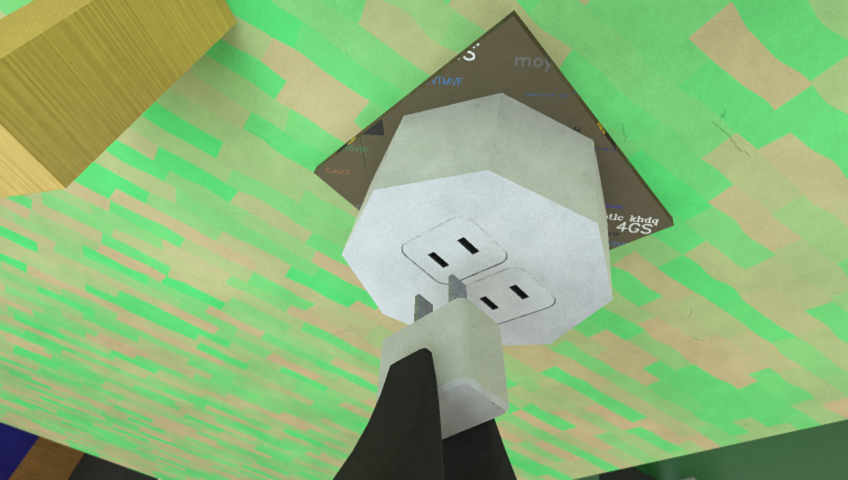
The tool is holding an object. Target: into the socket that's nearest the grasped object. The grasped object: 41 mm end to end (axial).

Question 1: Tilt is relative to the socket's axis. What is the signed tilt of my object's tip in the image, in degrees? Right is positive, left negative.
-9°
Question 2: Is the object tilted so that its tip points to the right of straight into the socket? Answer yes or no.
no
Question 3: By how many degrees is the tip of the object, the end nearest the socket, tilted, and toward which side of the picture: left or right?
9° to the left
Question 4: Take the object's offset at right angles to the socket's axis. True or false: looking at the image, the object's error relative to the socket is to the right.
False
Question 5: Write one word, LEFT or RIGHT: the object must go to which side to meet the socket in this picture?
RIGHT
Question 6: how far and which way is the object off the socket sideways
1.4 mm left
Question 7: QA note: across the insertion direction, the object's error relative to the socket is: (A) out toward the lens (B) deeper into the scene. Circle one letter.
A
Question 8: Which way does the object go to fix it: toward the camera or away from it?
Away from the camera, 2.5 mm.
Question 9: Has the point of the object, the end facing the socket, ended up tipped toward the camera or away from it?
Away from it
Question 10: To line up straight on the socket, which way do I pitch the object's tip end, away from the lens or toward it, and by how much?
Toward the lens, 8°
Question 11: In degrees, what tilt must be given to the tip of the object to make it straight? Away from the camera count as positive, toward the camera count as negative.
-8°
